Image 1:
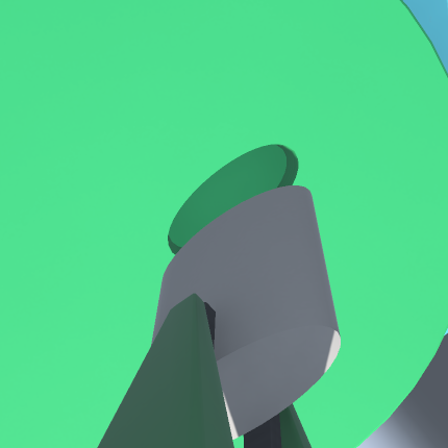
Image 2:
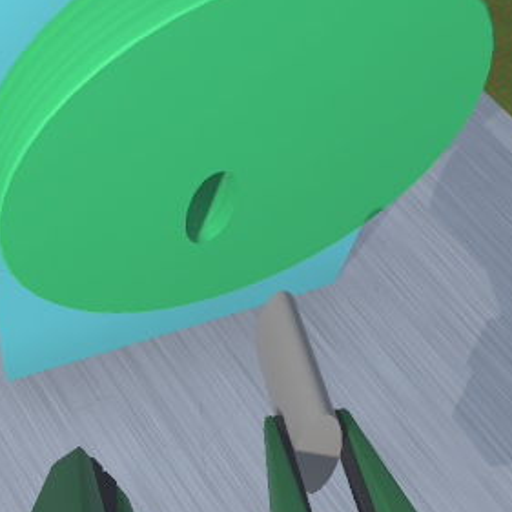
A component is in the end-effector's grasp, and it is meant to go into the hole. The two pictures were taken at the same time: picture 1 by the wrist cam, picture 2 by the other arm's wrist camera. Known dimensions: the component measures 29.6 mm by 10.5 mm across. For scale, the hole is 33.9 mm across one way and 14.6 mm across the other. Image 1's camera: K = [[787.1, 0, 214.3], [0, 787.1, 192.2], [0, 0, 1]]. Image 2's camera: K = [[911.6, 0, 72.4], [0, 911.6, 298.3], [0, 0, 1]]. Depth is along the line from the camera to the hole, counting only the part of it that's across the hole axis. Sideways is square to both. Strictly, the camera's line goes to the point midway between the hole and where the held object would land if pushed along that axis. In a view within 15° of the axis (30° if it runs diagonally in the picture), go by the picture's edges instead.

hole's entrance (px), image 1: (233, 201)
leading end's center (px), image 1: (234, 242)
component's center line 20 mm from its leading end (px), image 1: (234, 312)
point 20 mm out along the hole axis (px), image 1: (241, 211)
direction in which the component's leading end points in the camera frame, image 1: [0.03, -0.42, 0.91]
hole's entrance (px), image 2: (211, 209)
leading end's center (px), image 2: (276, 332)
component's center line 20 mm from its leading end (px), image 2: (296, 394)
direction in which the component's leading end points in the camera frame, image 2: [-0.07, -0.70, 0.71]
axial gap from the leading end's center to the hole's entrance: 0.0421 m
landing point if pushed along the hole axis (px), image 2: (212, 200)
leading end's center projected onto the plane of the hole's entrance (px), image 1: (218, 215)
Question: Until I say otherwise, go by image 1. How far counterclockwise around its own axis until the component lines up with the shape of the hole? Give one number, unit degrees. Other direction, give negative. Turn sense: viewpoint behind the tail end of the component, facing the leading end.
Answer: 0
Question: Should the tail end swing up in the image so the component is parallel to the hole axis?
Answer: yes
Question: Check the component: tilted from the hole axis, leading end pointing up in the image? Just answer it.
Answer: yes
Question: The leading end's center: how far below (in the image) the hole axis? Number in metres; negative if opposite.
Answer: 0.0029
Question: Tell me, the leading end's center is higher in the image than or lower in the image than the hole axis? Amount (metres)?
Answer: 0.0029 m lower
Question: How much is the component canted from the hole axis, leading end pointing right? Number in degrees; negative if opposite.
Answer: 5
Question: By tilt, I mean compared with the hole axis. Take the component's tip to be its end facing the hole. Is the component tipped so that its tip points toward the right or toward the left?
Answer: Its tip points toward the right.
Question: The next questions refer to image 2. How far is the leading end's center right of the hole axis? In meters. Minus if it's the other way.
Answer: 0.0013
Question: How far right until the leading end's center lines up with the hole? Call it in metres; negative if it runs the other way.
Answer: -0.0013
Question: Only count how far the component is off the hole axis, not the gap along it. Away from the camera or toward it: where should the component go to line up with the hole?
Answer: Away from it
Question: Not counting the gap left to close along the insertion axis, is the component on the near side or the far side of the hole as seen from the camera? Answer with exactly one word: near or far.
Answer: near
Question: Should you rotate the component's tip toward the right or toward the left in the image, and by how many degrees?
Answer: Toward the left, 6°
